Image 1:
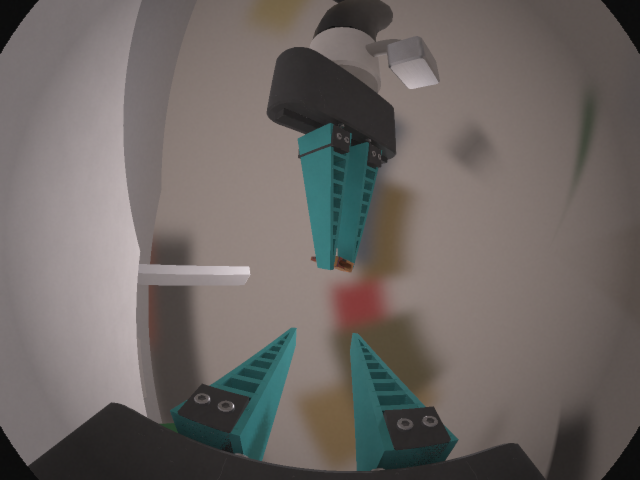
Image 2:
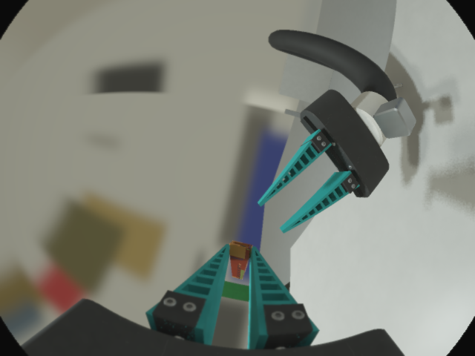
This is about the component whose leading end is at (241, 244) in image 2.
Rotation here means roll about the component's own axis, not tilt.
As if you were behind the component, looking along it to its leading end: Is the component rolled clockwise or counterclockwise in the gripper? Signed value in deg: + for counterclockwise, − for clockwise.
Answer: 18.3

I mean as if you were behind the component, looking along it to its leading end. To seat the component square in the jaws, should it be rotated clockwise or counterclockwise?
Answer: Clockwise
